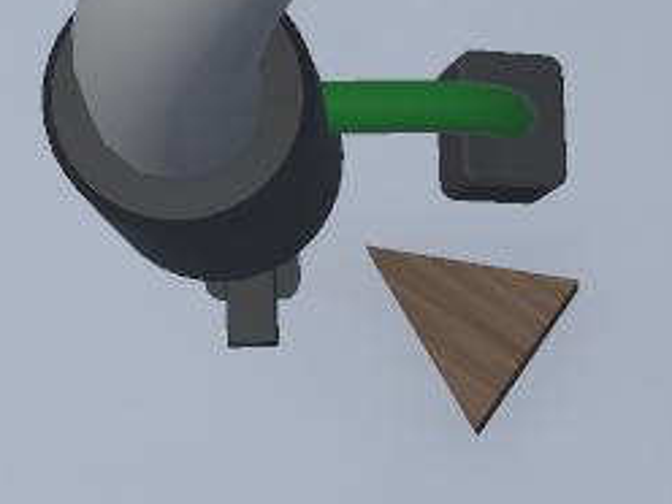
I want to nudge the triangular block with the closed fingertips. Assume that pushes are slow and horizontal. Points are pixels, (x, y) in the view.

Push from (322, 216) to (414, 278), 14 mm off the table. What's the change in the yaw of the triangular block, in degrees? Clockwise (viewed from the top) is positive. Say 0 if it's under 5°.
0
